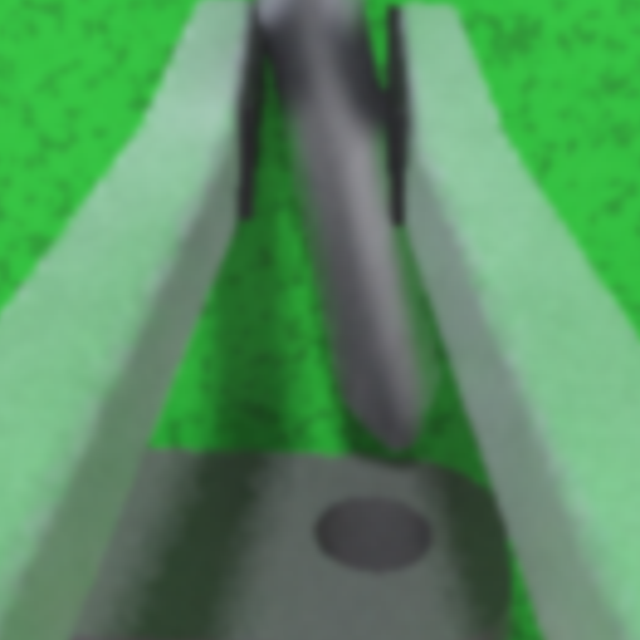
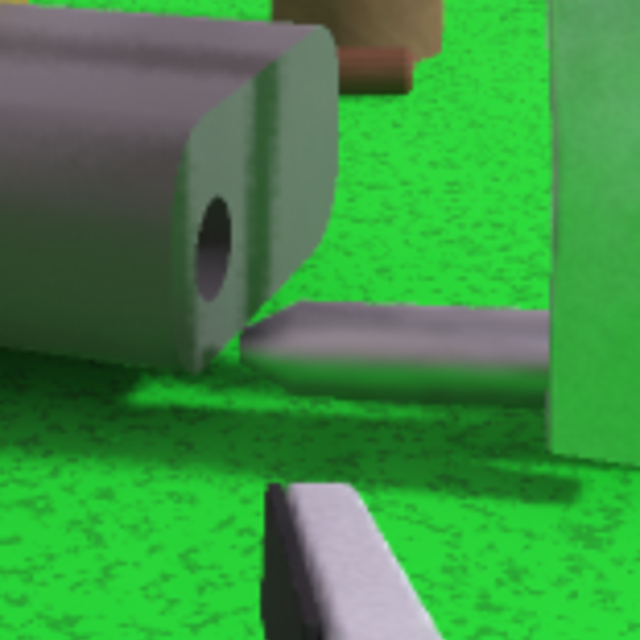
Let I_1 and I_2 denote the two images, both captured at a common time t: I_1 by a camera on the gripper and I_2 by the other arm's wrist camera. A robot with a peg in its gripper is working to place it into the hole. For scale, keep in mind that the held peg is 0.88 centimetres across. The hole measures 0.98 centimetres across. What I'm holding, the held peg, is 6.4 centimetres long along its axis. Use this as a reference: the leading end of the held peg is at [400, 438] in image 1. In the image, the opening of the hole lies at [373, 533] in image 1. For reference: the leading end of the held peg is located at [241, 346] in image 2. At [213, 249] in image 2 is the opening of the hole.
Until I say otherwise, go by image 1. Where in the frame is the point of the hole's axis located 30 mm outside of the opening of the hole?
[384, 190]
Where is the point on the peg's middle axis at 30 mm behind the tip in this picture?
[334, 115]
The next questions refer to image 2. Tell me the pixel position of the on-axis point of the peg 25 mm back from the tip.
[522, 358]
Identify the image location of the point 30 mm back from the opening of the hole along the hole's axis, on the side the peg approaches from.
[542, 287]
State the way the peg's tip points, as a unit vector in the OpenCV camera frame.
[-0.98, -0.02, 0.22]
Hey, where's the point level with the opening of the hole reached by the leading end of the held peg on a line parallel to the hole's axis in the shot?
[205, 341]
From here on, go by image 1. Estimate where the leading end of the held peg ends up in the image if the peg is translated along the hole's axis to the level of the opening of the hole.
[399, 474]
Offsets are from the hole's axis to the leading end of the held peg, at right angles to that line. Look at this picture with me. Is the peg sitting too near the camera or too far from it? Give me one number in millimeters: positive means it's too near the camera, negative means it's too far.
-8.2 mm
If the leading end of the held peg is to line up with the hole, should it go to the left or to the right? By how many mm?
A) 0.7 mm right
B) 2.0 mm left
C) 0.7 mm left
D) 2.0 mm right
B
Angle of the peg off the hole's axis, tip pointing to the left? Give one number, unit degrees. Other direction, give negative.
-13
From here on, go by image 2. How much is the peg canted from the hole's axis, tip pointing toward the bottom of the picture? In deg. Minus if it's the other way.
5
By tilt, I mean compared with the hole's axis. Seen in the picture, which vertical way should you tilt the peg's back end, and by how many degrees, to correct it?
Down, 5°
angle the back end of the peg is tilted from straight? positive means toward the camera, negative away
-12°
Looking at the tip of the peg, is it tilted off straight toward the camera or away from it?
Toward
